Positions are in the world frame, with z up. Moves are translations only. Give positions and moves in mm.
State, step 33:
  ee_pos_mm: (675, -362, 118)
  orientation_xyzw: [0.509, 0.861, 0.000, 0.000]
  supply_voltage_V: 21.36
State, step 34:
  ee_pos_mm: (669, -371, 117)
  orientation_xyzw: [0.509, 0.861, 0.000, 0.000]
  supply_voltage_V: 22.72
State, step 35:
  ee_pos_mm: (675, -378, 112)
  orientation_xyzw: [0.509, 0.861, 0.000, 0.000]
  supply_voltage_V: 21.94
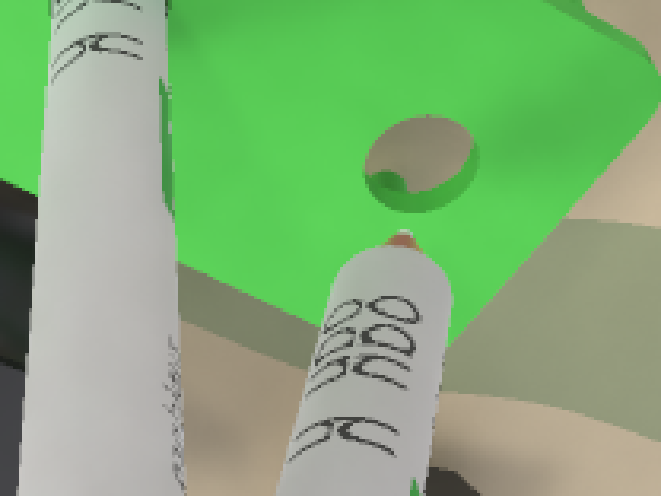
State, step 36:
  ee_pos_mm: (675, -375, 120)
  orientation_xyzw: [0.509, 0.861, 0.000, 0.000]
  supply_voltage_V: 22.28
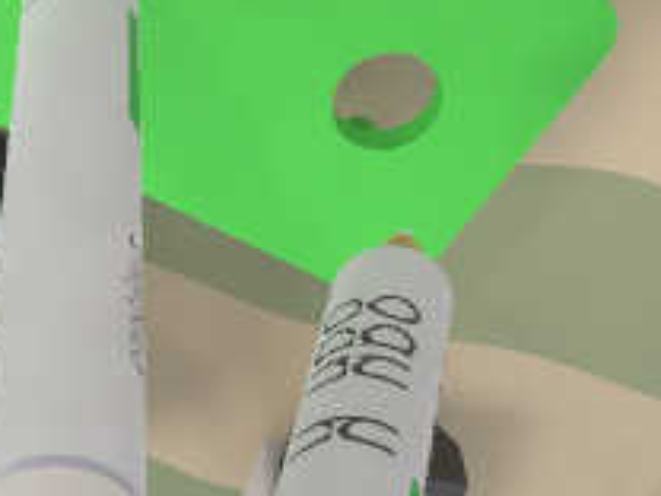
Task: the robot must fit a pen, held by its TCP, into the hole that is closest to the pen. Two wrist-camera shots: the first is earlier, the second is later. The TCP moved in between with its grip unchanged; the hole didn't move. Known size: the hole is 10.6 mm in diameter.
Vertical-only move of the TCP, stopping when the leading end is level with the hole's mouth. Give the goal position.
(675, -375, 102)
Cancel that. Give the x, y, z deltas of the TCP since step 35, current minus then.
(0, 3, 8)
